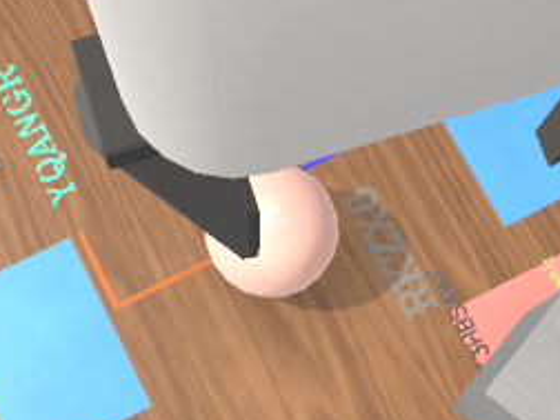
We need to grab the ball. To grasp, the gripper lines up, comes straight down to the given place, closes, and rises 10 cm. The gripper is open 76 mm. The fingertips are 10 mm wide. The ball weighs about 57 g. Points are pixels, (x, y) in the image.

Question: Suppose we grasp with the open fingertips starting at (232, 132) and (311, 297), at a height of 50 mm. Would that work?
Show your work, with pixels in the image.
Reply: Way in: clear.
The fingers overlap it by 7 mm from their tips.
They meet a corner or a slope.
That's too steep for friction to hold.
Answer: No
